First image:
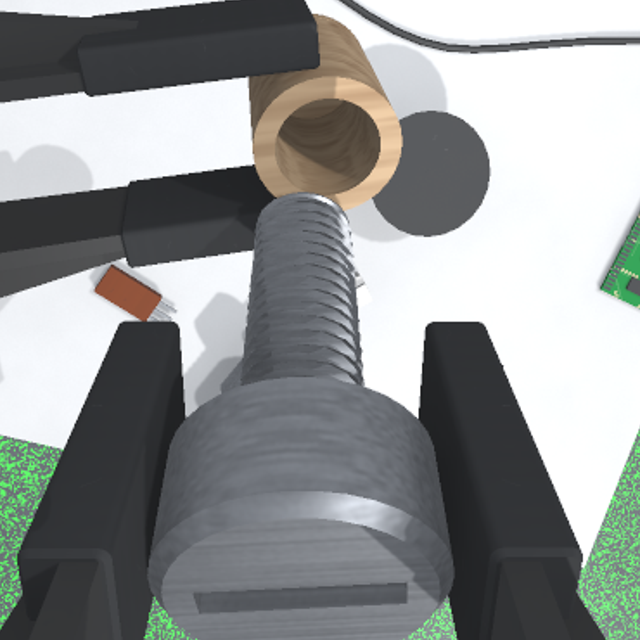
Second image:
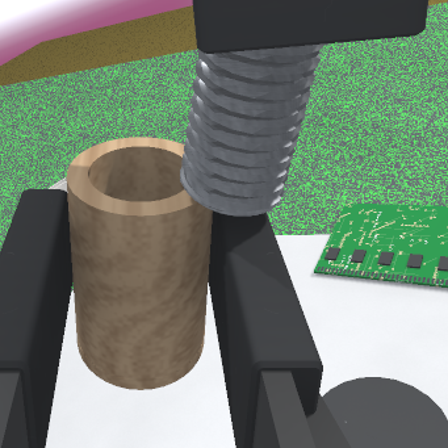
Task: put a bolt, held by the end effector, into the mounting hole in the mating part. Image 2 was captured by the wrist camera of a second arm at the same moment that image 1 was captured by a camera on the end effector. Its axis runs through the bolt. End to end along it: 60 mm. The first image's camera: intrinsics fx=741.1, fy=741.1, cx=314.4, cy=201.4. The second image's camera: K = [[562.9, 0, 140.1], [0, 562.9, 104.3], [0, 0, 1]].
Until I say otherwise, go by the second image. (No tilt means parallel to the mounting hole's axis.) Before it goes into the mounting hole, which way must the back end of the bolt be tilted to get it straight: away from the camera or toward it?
The back end must be tilted 5° away from the camera.

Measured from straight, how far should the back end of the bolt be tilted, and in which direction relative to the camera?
5°, away from the camera

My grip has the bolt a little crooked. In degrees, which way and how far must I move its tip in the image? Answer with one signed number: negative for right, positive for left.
-5°

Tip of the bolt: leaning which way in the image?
Left

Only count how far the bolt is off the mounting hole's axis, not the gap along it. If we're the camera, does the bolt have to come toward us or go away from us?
away from us

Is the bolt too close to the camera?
Yes.

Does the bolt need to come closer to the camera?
No.

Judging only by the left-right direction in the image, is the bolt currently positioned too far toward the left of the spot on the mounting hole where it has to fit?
No

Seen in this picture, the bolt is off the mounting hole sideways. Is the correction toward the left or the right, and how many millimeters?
Toward the left, 14 mm
